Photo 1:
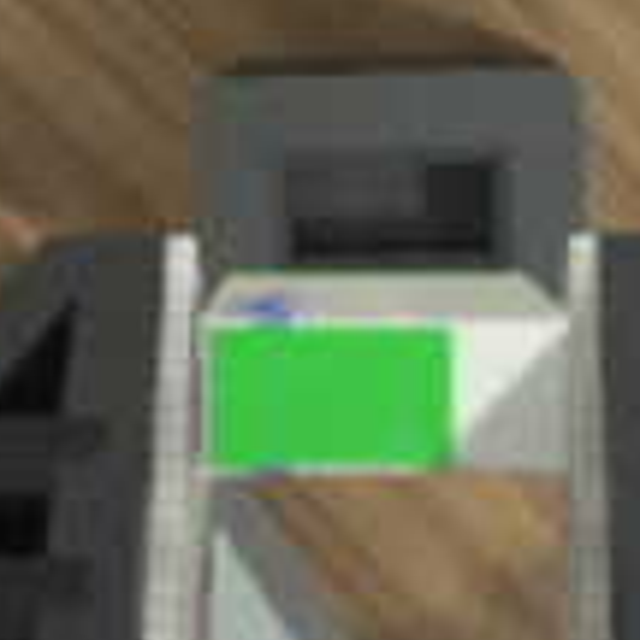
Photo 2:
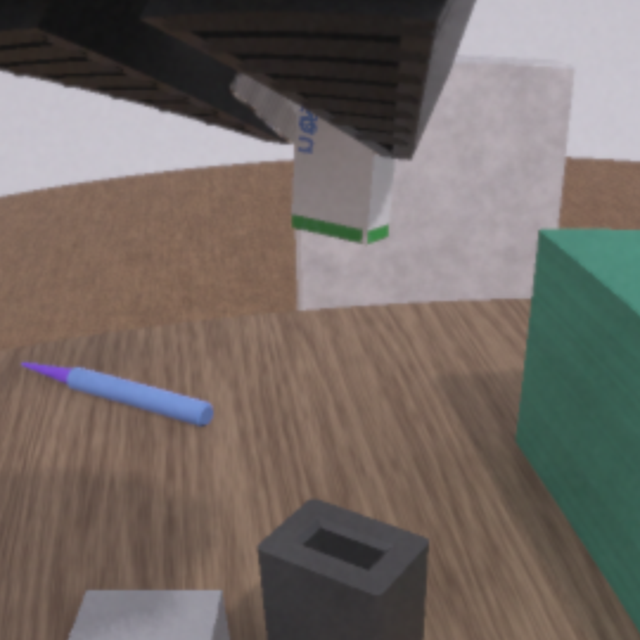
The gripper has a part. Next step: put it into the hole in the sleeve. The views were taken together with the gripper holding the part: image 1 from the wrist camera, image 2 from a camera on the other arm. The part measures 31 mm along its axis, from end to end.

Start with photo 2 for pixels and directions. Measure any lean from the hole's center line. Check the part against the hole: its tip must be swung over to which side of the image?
Right
